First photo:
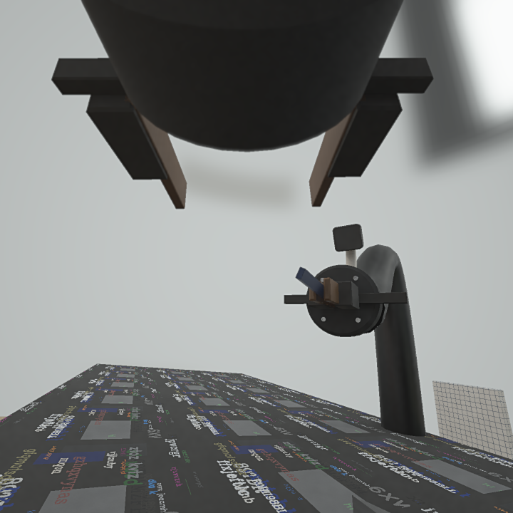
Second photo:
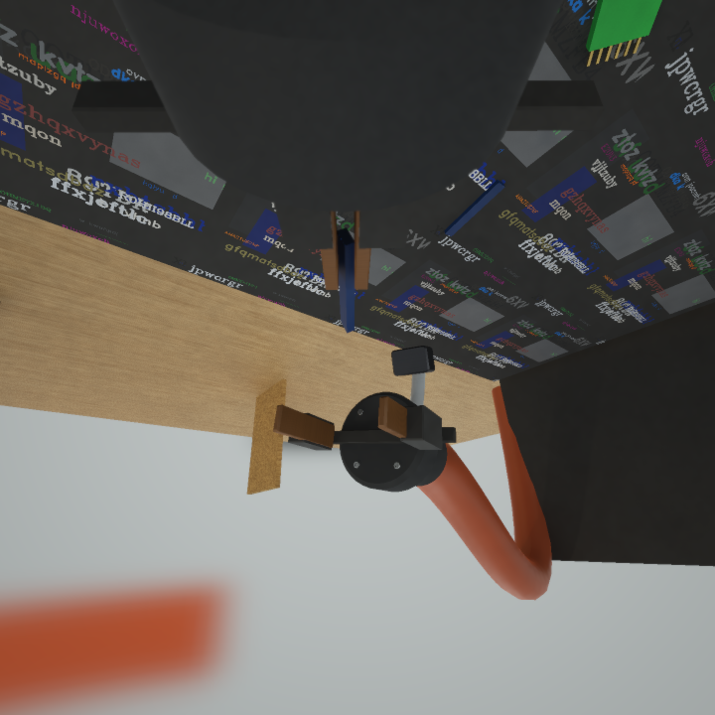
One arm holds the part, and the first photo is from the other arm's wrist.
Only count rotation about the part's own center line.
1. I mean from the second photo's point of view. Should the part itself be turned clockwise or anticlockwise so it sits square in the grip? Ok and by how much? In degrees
23 degrees clockwise
